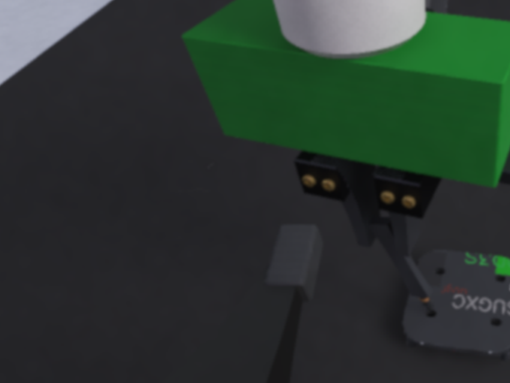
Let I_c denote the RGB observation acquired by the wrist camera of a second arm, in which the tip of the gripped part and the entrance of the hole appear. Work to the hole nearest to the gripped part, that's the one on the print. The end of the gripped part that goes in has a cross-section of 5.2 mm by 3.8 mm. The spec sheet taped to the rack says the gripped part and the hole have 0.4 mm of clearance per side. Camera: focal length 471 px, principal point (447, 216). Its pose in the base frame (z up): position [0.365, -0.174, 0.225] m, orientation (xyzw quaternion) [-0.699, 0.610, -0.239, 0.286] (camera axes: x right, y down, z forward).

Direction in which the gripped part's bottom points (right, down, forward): [0.31, 0.69, 0.65]
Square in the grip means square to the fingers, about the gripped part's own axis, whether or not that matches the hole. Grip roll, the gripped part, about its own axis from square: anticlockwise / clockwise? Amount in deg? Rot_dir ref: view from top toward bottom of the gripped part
Hard to tell from this view: somewhere between 20° clockwise and 22° anticlockwise. A closer look or another angle would help.
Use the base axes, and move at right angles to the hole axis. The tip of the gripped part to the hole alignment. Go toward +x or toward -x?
-x
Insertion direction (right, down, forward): [0.02, 0.69, 0.72]
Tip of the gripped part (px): (429, 307)
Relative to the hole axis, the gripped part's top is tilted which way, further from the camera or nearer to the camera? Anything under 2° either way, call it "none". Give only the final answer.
Further
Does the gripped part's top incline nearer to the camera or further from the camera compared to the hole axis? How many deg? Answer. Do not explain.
4° further
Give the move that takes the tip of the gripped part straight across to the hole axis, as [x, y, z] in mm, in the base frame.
[-1.5, -0.6, 0.0]
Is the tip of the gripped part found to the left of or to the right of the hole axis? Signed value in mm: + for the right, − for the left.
-0.2
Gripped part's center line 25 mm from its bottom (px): (412, 278)
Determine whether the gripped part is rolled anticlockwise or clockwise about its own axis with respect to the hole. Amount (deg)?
Hard to tell from this view: probably between 42° clockwise and 1° clockwise. I'd look again from closer, or from another side.
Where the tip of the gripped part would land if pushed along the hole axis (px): (430, 310)
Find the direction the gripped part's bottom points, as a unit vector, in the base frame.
[-0.01, -0.30, -0.95]
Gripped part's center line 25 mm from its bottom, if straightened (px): (427, 278)
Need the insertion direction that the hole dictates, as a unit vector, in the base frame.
[0.00, 0.00, -1.00]
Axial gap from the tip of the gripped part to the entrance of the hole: 3.4 mm
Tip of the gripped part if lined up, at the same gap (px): (430, 309)
